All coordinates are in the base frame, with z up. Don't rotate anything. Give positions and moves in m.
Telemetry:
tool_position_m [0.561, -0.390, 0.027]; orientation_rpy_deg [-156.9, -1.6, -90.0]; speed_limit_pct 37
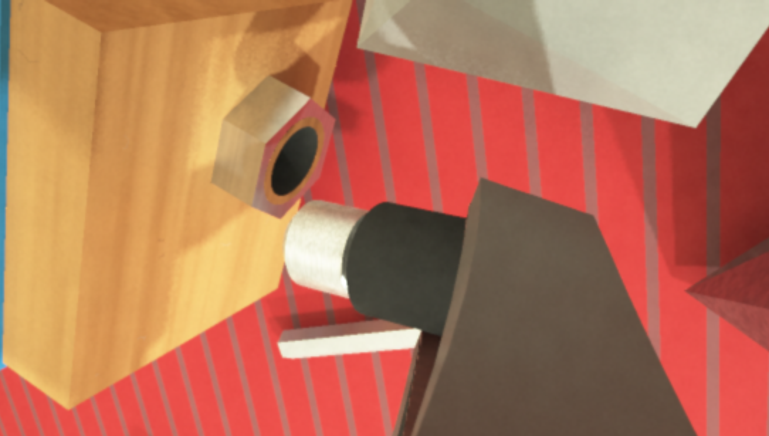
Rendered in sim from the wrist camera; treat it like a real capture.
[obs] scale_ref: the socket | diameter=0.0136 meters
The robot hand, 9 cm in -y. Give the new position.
[0.561, -0.480, 0.027]
